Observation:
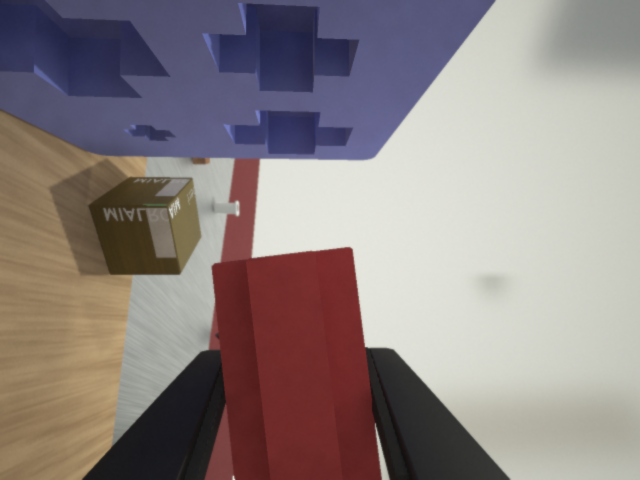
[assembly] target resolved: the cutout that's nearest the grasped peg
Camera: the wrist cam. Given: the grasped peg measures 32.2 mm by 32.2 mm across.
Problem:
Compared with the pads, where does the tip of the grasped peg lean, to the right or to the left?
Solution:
Left

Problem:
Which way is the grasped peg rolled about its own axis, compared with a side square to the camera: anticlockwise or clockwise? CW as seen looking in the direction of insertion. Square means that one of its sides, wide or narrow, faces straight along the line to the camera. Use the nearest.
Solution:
Anticlockwise

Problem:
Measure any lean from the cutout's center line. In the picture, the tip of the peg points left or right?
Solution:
left

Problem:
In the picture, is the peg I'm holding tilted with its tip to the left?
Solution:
Yes

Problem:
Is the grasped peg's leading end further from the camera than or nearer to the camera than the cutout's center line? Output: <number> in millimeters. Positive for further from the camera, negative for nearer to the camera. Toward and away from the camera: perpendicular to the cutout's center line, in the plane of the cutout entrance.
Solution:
6.0

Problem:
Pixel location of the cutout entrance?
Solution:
(283, 57)

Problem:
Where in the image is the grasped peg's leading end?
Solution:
(284, 255)

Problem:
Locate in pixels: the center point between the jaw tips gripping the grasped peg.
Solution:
(298, 354)

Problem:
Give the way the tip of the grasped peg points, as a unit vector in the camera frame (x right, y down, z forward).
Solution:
[-0.12, -0.99, 0.05]

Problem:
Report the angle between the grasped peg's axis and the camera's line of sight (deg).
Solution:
89°

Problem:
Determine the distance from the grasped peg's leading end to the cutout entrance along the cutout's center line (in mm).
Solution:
46.7 mm

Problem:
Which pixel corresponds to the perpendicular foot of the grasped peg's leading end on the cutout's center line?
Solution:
(282, 255)

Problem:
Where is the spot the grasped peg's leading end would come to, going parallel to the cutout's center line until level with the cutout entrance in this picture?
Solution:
(284, 71)
